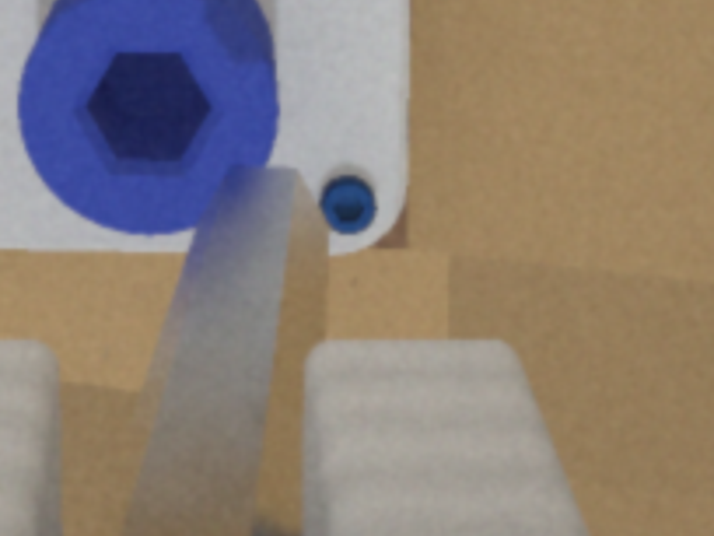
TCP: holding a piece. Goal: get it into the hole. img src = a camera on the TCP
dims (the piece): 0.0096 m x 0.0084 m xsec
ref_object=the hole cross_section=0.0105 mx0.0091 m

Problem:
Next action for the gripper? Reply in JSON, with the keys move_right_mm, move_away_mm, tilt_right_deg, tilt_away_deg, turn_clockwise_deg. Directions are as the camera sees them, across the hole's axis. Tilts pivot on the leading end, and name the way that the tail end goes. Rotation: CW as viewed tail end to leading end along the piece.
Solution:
{"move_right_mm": -9.6, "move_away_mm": -3.1, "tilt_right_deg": 5, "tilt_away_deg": 7, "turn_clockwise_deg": 0}
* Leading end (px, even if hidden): (264, 221)
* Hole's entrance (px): (147, 110)
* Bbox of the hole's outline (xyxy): [87, 56, 207, 165]
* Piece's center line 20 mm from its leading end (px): (245, 323)
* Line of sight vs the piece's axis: 17 deg
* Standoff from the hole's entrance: 13 mm
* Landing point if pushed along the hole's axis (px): (261, 156)
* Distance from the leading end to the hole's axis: 10 mm
